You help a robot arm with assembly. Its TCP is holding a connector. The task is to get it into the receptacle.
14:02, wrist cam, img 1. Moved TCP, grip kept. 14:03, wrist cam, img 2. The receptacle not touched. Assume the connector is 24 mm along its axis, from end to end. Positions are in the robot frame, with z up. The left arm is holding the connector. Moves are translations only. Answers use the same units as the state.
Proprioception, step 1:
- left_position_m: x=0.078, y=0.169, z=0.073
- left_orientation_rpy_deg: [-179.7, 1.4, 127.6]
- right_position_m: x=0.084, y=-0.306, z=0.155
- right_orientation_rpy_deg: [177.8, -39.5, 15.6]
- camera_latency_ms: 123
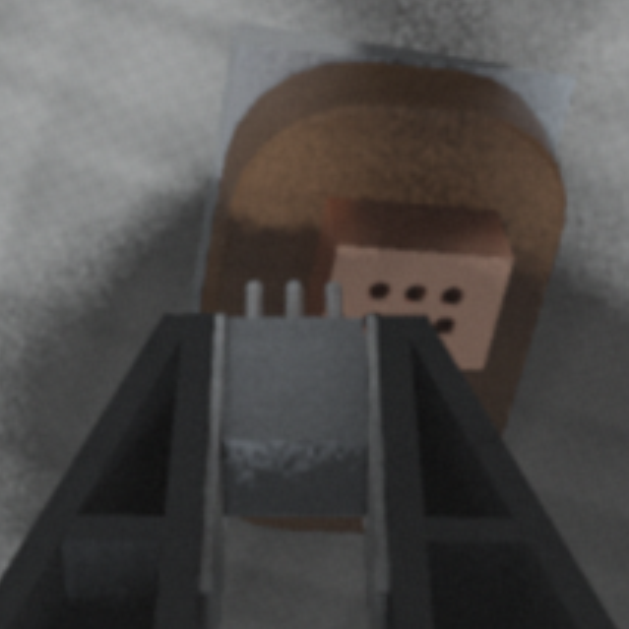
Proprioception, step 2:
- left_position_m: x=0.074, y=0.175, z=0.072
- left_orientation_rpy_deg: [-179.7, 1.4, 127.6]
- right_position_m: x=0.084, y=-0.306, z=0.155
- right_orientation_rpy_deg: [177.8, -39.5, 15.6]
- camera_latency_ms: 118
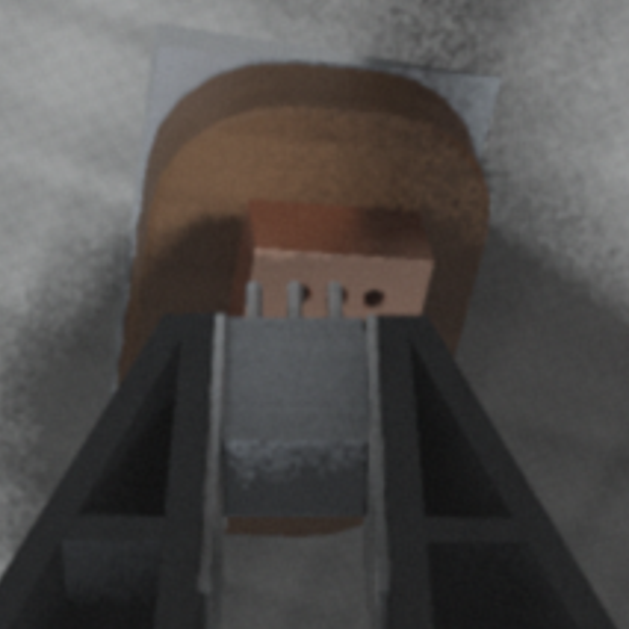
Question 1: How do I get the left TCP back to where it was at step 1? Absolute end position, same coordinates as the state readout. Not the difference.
x=0.078, y=0.169, z=0.073
